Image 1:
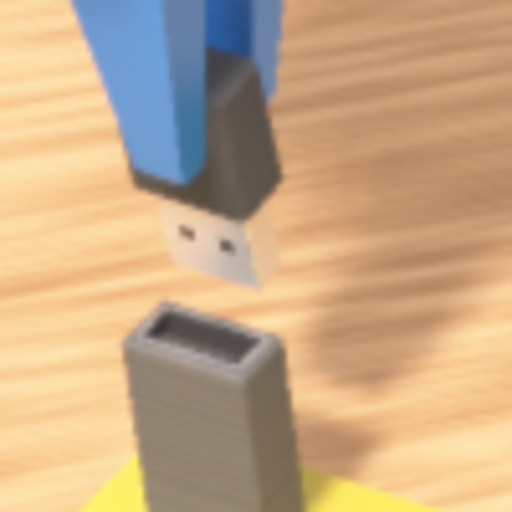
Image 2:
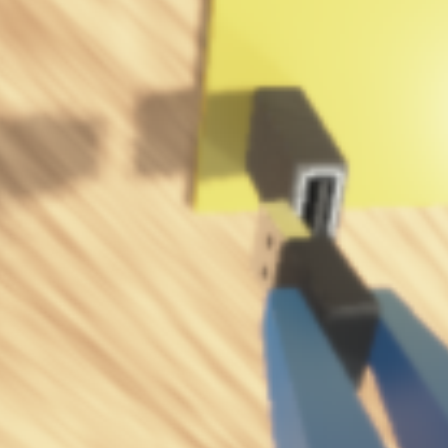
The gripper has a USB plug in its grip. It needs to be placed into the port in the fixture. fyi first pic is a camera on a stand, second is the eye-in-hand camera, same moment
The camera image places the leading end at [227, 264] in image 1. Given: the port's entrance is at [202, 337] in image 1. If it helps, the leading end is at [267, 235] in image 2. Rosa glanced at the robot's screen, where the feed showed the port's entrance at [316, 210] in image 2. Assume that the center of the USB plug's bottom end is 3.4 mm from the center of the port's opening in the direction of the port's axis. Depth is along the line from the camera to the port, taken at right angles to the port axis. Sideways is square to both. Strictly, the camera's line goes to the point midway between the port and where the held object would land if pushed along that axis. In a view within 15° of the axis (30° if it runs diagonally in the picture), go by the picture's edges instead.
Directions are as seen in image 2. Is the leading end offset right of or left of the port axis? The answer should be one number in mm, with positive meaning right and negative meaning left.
-8
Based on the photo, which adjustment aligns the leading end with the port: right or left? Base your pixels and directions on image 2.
Right
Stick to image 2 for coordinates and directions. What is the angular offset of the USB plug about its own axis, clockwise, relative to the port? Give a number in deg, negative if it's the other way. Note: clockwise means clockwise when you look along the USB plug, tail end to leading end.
1
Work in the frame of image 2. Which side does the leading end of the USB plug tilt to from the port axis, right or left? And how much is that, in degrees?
Left, 6°
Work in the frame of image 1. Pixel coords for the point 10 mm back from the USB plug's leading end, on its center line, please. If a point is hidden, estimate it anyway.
[211, 197]
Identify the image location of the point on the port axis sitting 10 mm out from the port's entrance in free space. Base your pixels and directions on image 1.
[192, 264]
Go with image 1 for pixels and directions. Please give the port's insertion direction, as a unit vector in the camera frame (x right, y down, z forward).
[0.10, 0.74, 0.67]
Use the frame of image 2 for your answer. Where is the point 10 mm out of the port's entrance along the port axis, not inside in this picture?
[335, 247]
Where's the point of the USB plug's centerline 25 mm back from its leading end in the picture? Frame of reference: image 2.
[333, 334]
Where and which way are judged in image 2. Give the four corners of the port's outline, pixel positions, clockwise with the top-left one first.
[306, 175], [338, 174], [326, 244], [295, 246]
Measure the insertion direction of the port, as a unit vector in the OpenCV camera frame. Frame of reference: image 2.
[-0.03, -0.52, 0.85]
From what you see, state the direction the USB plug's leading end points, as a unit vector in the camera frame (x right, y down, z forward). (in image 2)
[-0.15, -0.51, 0.85]
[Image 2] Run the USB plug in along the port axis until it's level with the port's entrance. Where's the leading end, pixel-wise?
[261, 222]
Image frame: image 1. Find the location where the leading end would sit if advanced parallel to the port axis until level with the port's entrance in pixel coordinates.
[230, 289]
